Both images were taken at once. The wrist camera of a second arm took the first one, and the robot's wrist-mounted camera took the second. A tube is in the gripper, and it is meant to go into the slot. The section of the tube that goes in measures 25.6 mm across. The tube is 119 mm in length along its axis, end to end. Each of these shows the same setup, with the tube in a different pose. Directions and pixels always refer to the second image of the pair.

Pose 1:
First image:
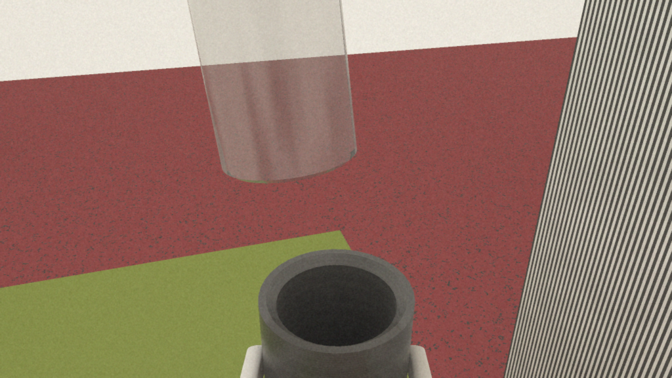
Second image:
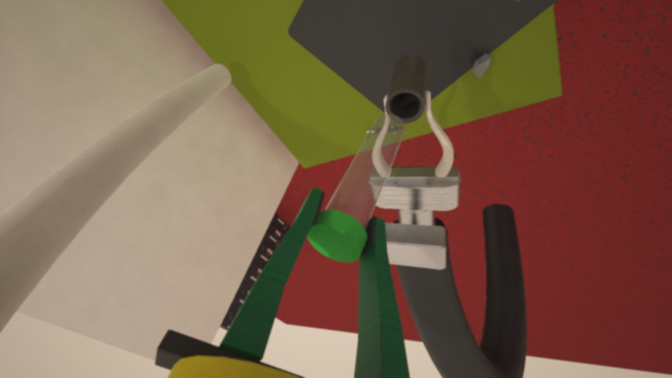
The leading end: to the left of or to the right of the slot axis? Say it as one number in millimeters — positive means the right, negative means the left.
-9.2
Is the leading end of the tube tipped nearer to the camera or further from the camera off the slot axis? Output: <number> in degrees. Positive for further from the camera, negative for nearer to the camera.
4.8
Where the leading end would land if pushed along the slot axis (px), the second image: (393, 106)

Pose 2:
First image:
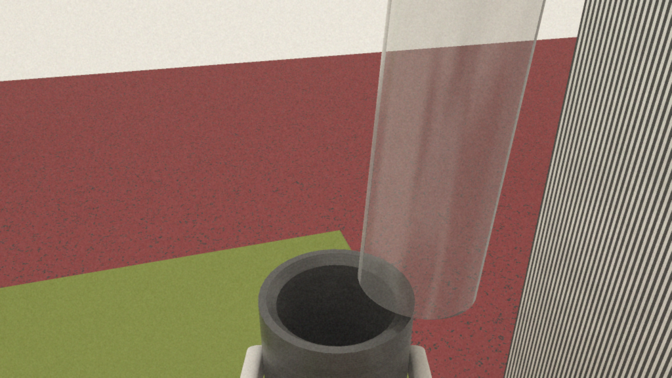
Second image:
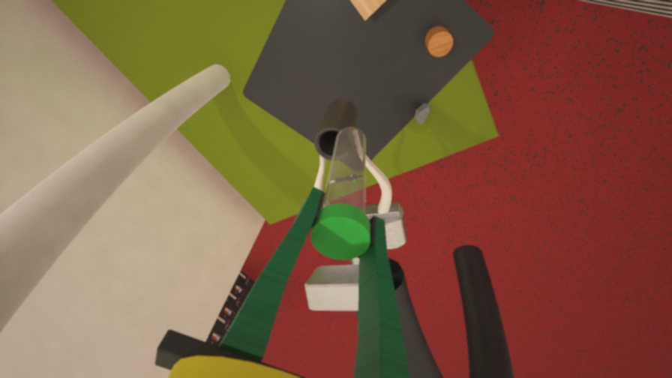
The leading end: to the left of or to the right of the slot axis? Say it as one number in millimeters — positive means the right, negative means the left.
14.4
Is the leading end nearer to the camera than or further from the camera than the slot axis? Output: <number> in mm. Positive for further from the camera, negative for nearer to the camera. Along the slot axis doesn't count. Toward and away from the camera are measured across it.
-9.9
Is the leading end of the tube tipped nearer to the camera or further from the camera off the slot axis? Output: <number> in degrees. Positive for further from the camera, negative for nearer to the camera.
4.2
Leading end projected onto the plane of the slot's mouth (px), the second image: (351, 139)

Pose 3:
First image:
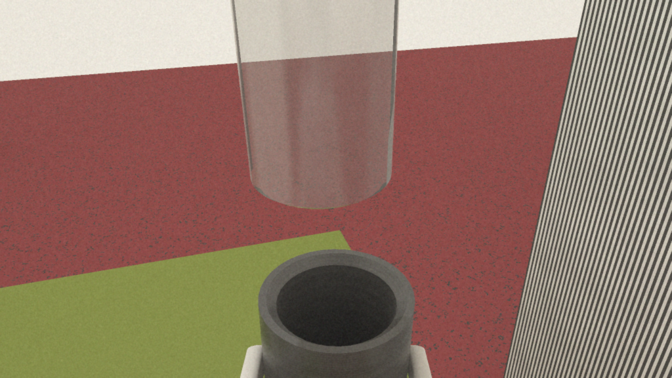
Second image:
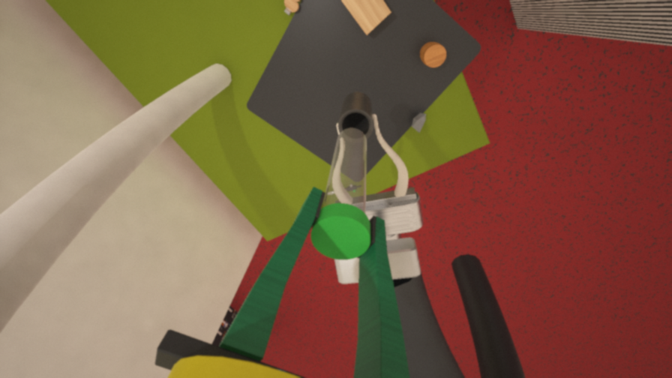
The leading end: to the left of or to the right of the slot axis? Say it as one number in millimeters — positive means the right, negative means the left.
-2.3
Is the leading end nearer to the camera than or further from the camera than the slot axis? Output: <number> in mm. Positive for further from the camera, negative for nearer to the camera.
2.9
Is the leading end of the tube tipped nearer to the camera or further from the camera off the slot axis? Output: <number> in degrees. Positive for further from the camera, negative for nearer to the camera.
-2.0
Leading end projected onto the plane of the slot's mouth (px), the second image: (352, 129)
